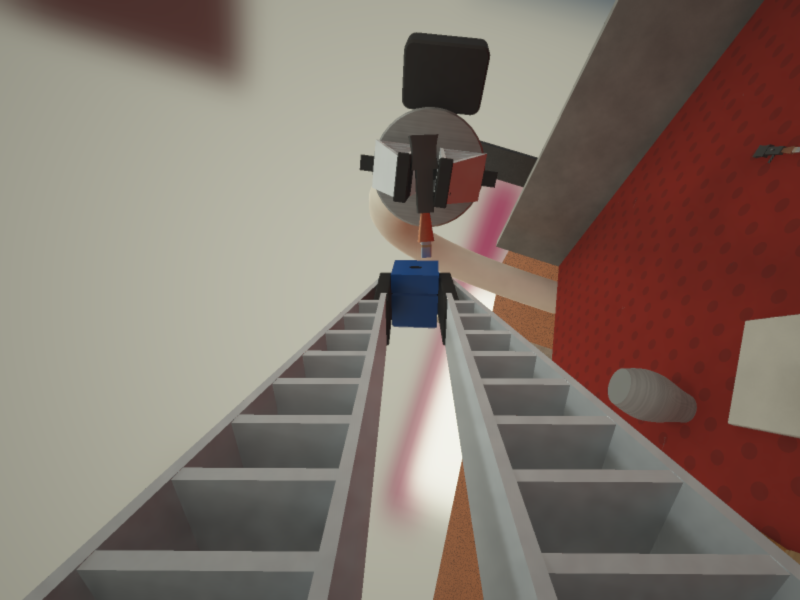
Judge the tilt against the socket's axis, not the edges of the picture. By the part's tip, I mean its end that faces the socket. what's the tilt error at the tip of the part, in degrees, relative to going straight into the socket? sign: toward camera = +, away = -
+6°

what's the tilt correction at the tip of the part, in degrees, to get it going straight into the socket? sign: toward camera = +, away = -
-6°

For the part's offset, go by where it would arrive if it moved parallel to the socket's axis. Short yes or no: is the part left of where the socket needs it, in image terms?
No

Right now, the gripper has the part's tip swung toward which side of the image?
Right

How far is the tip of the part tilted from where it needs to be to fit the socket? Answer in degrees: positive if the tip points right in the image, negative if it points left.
+3°

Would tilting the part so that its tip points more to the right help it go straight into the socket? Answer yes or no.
no

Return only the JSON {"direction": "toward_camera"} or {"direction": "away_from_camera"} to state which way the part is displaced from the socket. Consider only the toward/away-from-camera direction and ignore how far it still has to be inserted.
{"direction": "away_from_camera"}

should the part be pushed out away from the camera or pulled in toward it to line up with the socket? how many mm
pulled in toward the camera, 7.8 mm
